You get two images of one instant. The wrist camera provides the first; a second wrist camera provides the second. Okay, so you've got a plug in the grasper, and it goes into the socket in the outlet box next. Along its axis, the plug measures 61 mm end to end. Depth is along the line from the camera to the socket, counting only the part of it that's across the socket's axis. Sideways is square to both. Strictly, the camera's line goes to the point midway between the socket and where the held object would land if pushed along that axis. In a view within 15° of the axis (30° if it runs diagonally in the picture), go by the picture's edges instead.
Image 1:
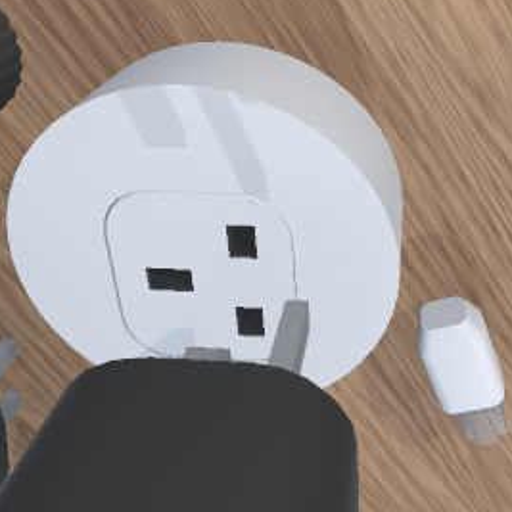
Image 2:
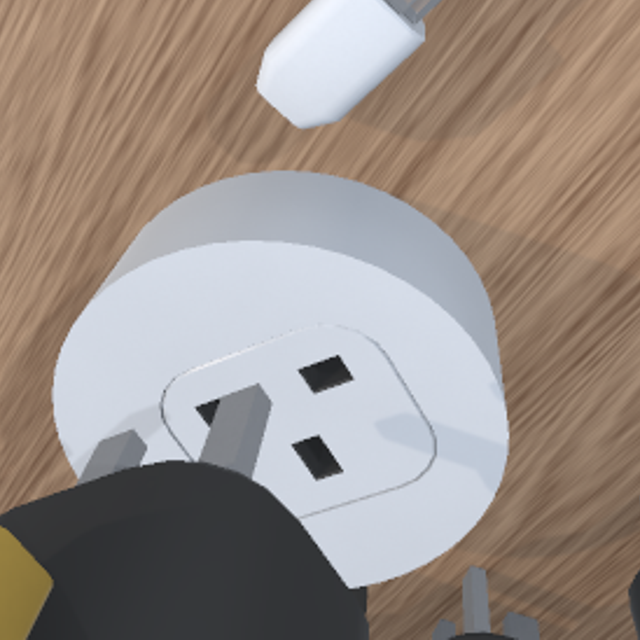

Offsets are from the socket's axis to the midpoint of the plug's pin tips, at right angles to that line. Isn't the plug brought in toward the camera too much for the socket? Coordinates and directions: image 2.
Yes
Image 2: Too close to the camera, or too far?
Too close.
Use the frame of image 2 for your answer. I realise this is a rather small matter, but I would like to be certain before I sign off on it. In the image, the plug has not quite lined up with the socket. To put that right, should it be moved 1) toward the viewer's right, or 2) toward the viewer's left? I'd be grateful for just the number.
1
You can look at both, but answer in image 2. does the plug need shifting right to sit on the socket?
yes
